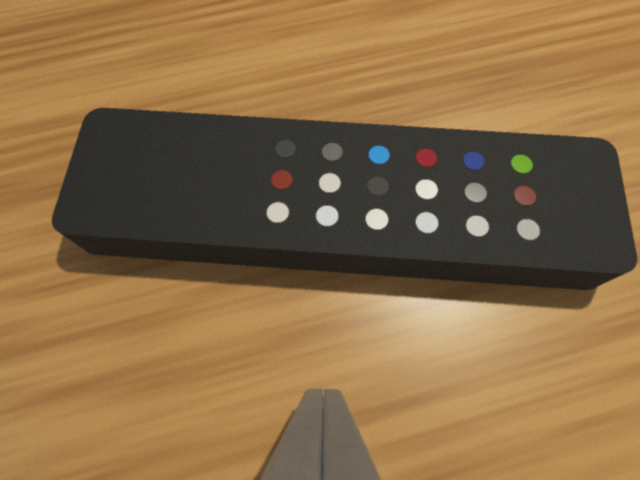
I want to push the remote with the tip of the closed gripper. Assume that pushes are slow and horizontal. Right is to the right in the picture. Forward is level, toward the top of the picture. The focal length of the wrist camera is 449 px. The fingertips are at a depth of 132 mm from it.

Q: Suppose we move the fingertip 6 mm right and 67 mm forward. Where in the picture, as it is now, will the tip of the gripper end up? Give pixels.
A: (339, 190)

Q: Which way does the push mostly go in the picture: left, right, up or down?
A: up

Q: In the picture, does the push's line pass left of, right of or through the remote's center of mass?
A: Through it

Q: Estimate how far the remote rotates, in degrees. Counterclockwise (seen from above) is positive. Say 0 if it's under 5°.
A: 0
